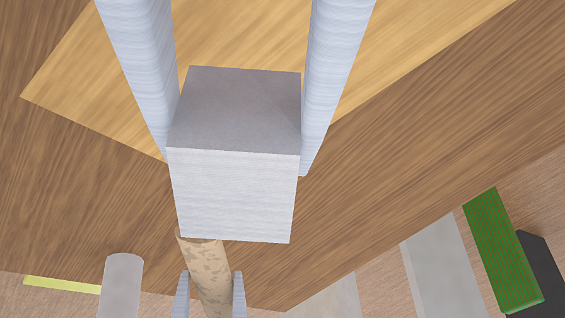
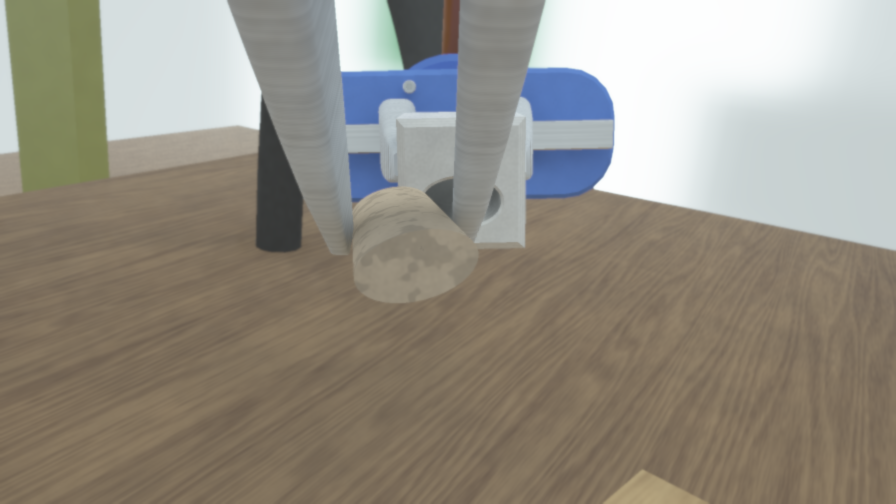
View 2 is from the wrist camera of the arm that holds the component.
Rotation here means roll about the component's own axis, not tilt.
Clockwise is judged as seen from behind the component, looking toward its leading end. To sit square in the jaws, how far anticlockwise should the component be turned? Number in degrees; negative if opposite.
-15.2

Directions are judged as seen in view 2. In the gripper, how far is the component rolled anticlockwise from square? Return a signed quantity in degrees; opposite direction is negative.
15.2

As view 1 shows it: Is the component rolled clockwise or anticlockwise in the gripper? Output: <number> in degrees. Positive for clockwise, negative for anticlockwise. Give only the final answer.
15.2

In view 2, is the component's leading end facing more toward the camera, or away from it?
away
